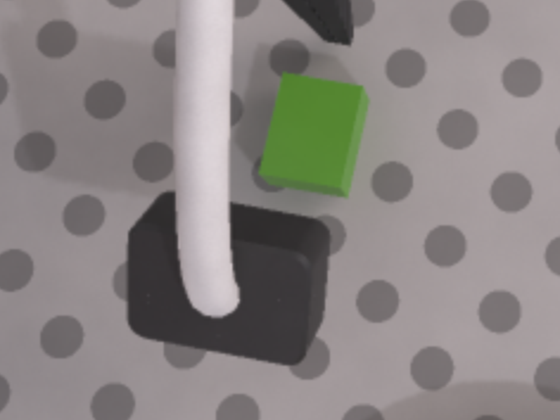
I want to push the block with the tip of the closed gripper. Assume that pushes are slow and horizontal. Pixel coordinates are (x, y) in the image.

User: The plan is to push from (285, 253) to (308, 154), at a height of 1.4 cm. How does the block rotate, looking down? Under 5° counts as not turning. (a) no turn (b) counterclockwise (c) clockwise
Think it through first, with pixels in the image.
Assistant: In the image, it goes mostly up.
The center of mass is at (315, 135).
The push's line passes through the center of mass.
Pushing up, through the center of mass, slides it with almost no turn.
Answer: a
